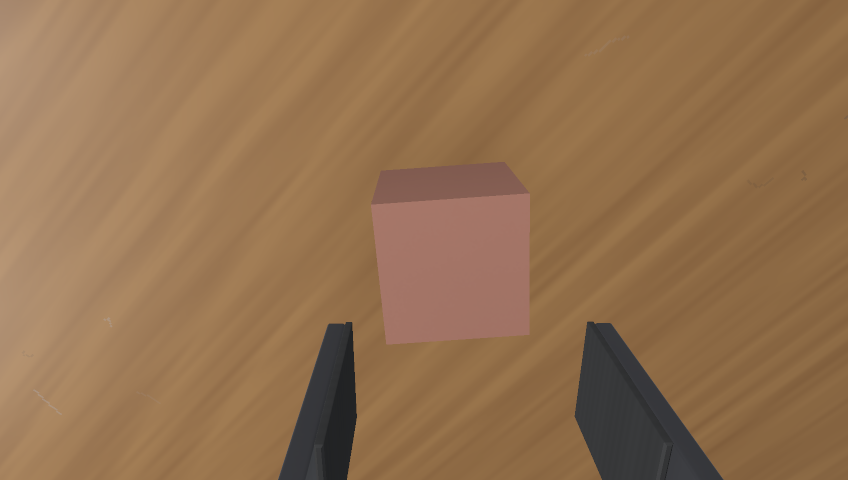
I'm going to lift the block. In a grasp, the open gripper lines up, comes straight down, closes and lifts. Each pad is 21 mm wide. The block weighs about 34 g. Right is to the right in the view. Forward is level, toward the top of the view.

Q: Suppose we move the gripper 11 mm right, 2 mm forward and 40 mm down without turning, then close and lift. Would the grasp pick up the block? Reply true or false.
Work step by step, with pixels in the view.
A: Open fingertips: (413, 275) and (576, 275)
Their height above the table: 14 mm
Way in: a finger hits the block at (412, 341).
Answer: false

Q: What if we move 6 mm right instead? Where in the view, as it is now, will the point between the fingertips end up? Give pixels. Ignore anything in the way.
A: (499, 370)

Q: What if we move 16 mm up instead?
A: (477, 429)

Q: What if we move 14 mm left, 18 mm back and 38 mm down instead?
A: (399, 344)

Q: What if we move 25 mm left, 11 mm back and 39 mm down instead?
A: (360, 320)

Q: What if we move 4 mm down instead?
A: (465, 358)

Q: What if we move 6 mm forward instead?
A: (468, 343)

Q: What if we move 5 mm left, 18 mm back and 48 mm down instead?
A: (431, 326)
